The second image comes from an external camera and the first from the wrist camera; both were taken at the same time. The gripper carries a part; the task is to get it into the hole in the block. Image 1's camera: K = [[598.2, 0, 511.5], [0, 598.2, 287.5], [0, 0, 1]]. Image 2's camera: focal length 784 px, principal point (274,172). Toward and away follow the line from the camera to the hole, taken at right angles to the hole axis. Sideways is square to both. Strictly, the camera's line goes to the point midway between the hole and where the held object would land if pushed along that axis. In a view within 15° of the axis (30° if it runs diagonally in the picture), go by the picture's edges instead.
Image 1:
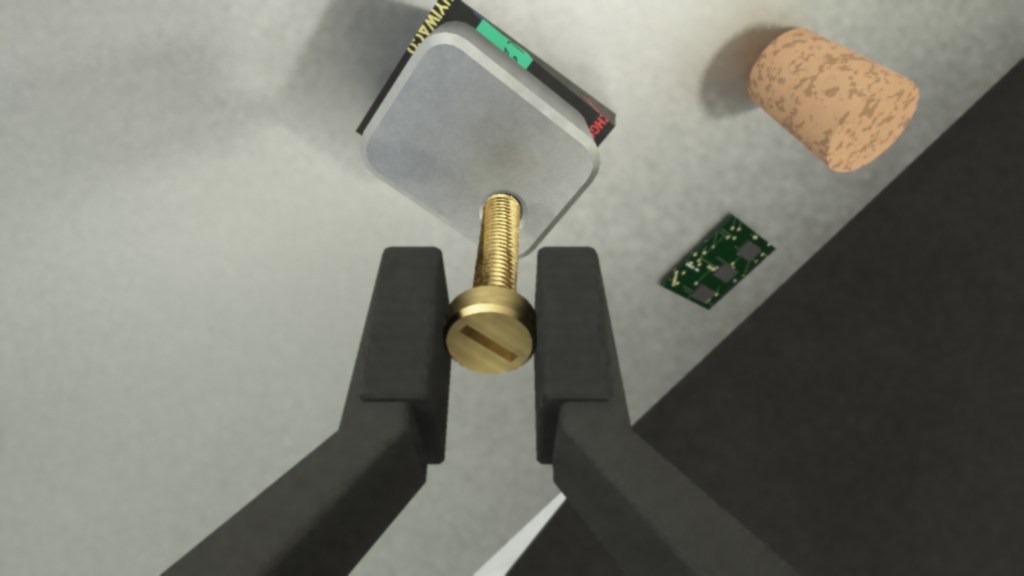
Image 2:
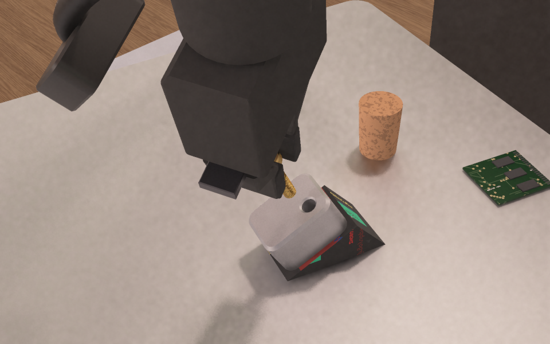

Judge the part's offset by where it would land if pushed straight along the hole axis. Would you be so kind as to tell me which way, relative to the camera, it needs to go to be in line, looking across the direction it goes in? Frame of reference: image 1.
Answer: Away from the camera

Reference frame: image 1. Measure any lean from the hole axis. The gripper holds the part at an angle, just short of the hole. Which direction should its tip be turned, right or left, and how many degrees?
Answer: Left, 2 degrees

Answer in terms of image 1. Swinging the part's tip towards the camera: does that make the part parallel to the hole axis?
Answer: No

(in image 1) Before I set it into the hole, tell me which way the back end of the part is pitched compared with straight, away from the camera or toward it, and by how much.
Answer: Away from the camera by 9°
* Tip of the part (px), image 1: (501,209)
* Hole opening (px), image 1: (503,213)
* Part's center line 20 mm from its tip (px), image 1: (496,264)
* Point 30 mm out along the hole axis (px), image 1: (501,271)
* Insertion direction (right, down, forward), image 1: [0.00, -0.48, 0.87]
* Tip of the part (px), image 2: (290,192)
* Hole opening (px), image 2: (308,204)
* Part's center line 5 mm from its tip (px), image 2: (287,188)
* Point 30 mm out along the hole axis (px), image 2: (285,178)
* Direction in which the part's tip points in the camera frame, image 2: [0.33, 0.49, 0.81]
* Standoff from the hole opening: 12.9 mm
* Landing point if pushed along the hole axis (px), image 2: (299,203)
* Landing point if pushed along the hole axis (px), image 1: (502,188)

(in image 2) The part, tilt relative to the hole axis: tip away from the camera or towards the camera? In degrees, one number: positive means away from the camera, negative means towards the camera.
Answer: 9

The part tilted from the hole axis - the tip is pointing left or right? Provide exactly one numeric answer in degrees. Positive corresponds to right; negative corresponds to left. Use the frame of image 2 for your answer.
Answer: -4
